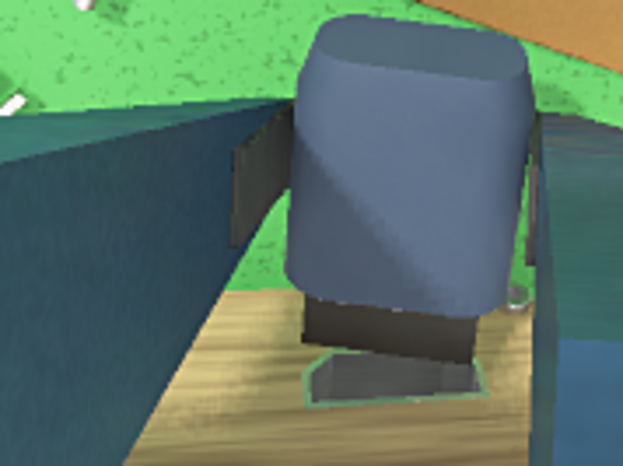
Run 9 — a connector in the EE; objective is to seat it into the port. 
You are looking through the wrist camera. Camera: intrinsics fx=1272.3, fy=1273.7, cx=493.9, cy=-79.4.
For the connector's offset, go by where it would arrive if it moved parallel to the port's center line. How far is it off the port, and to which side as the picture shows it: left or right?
1.0 mm to the left
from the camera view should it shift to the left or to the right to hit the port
to the right
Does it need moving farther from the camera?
Yes.
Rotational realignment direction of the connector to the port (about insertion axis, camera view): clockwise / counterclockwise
counterclockwise
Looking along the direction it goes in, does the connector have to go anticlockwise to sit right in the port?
Yes
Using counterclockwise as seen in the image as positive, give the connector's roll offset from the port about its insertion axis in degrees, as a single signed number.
-14
